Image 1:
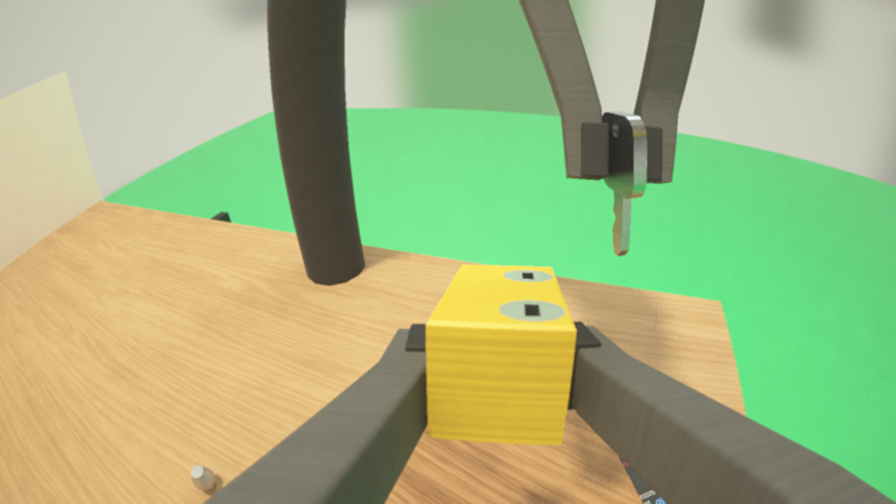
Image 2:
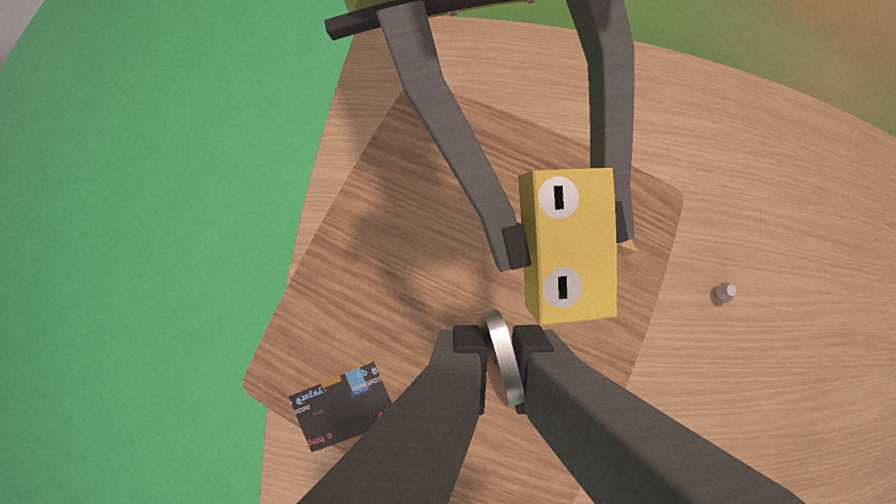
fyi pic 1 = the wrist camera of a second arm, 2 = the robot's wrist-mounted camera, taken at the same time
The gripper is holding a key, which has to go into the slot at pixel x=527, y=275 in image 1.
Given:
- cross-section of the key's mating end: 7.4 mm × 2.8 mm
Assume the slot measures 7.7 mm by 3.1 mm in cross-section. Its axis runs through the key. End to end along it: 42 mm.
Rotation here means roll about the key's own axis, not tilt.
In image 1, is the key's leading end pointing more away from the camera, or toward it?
Away

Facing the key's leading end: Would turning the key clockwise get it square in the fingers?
No
